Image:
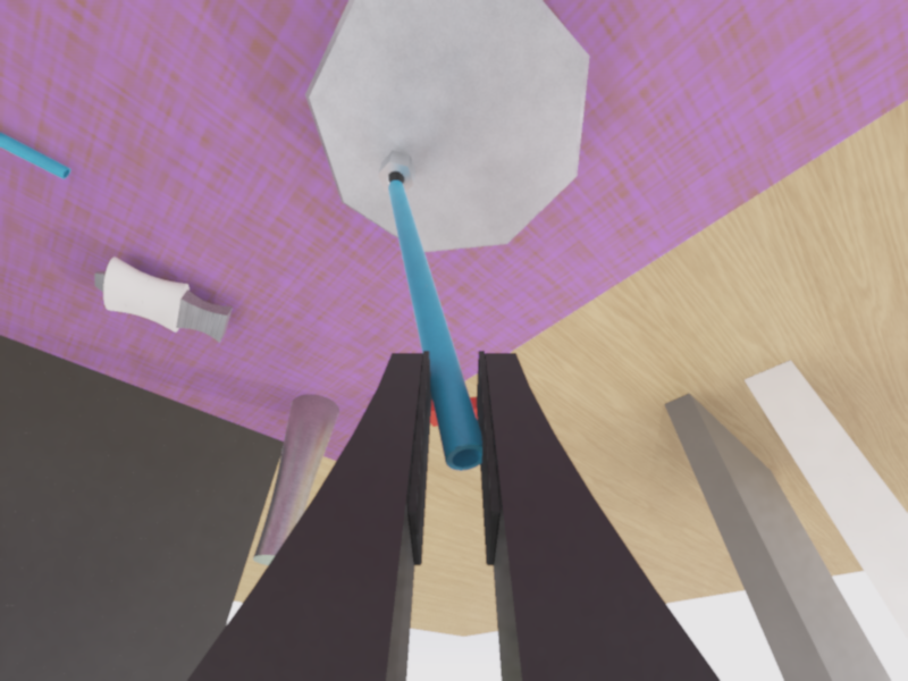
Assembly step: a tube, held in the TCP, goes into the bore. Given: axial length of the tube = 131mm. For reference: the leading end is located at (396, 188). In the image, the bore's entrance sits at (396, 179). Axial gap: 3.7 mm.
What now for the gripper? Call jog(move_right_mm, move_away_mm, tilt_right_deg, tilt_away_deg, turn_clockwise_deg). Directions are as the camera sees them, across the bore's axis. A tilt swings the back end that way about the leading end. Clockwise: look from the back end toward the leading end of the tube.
jog(-0.8, -1.9, -8, 12, 0)
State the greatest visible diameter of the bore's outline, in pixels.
17 px
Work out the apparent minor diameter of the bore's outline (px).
15 px
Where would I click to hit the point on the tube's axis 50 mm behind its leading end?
(409, 238)
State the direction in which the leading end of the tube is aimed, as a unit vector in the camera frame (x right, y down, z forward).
[-0.19, -0.60, 0.78]
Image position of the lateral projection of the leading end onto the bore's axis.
(395, 183)
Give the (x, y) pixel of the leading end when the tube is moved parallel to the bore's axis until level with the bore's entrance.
(396, 184)
